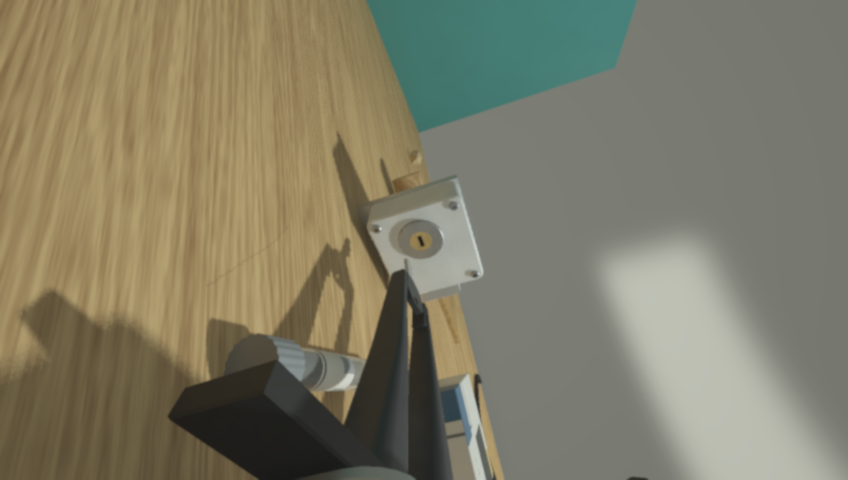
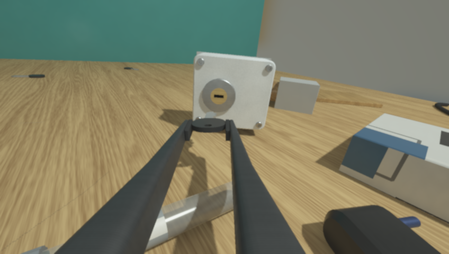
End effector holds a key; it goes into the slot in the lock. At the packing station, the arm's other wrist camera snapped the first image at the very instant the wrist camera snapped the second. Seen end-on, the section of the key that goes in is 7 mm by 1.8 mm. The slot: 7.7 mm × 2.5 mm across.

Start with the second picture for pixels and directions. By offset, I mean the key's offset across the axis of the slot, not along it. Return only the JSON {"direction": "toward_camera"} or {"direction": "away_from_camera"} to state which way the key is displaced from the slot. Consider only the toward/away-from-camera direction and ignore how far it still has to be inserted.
{"direction": "away_from_camera"}
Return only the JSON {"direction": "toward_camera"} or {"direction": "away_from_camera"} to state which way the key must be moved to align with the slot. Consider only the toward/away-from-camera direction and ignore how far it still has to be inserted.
{"direction": "toward_camera"}
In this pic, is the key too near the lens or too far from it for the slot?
Too far
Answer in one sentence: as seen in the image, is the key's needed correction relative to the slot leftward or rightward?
Its needed correction is rightward.
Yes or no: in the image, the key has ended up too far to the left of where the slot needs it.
Yes
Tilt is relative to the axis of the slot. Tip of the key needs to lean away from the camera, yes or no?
No
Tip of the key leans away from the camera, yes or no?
Yes
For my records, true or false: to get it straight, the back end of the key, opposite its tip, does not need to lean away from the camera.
False
